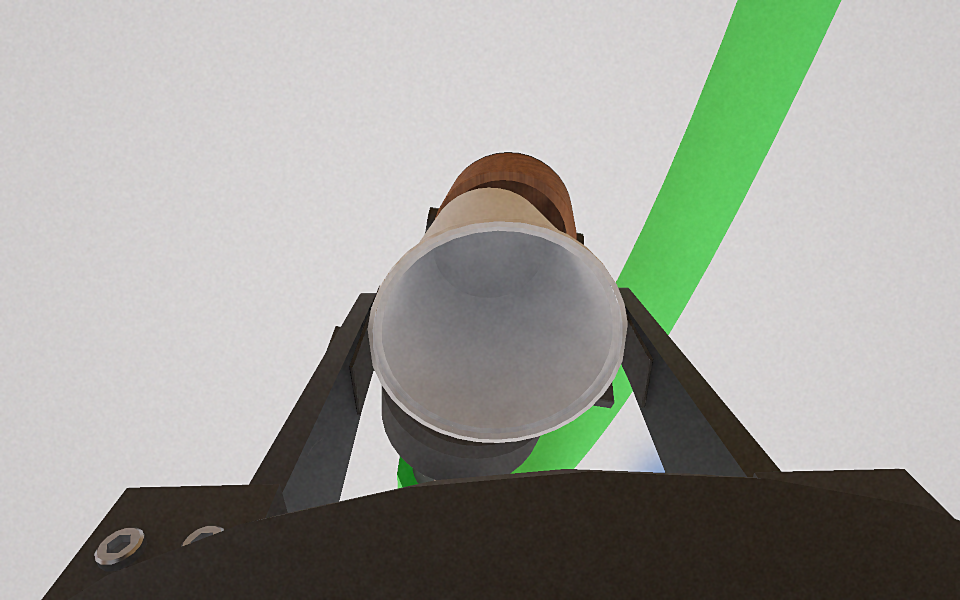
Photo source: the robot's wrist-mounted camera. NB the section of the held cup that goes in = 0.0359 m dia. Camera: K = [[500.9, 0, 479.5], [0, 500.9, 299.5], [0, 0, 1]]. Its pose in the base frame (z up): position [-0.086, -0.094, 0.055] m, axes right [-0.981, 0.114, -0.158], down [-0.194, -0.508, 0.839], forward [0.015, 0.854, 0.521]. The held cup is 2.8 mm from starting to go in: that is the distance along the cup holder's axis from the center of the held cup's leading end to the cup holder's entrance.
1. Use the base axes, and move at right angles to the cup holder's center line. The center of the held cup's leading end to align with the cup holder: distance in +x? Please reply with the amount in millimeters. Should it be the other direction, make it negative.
-4.1
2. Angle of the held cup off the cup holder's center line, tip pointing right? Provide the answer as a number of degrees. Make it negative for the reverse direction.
-7
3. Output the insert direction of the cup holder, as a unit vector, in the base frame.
[0.00, 1.00, 0.05]
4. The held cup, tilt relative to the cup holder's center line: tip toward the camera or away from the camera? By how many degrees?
away, 2°
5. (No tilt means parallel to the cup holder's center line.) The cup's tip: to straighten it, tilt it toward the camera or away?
Toward, by 2°.
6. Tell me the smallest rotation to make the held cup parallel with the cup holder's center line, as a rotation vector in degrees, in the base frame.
[-2, 0, 7]
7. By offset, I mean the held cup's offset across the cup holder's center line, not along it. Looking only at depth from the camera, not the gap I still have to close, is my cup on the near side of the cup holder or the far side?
It's on the far side.
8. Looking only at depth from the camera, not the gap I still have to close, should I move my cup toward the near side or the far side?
Toward the near side.
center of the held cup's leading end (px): (489, 246)
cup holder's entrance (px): (503, 242)
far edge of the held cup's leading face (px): (478, 298)
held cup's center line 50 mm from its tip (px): (496, 332)
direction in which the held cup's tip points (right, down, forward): [-0.02, -0.46, 0.89]
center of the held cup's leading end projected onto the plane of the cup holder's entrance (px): (489, 243)
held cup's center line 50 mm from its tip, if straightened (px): (468, 333)
